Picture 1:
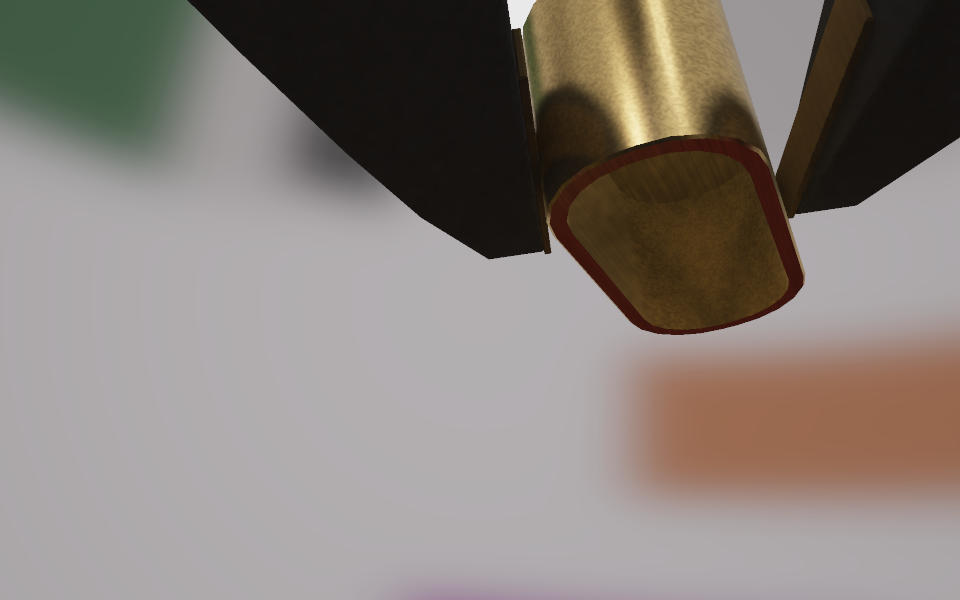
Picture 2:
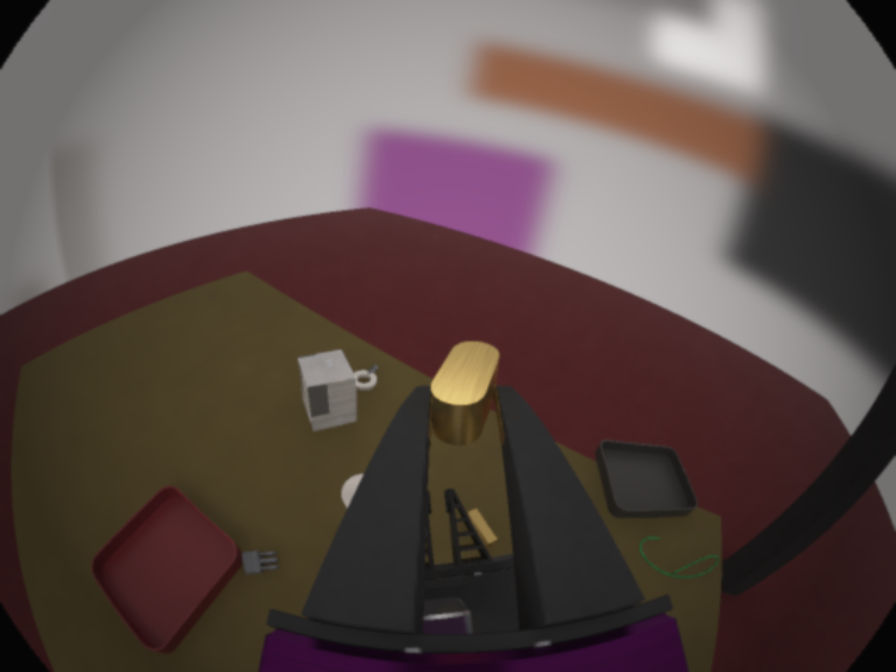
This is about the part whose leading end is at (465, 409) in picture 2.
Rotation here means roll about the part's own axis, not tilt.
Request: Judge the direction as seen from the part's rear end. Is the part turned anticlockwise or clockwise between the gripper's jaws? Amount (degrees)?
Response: 19 deg clockwise
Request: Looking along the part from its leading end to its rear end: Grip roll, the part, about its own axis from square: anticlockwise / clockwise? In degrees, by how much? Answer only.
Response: 19 deg anticlockwise
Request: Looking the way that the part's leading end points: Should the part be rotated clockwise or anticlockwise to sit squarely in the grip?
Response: anticlockwise
